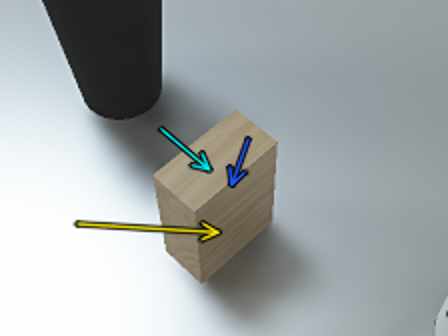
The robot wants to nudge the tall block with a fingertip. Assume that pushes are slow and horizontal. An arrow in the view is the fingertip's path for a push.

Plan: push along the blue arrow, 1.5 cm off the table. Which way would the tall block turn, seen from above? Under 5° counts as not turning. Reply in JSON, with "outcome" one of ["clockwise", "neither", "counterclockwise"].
{"outcome": "neither"}

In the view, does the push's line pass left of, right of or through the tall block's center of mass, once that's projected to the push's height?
Through it

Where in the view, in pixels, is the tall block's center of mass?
[218, 200]

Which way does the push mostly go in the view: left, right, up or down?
down

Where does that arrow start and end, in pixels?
From [248, 138] to [231, 184]
